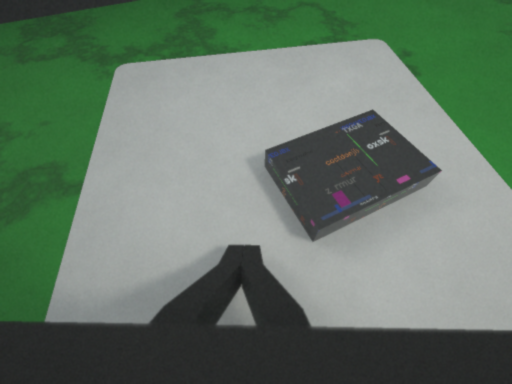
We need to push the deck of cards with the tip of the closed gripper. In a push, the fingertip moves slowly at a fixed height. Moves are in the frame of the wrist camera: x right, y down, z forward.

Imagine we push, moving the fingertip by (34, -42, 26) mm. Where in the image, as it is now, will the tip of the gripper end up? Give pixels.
(295, 183)

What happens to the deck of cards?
It slides, and turns clockwise by about 10° (seen from above).

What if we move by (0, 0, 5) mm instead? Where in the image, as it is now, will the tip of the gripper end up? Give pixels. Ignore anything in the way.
(244, 252)

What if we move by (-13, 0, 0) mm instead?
(221, 254)
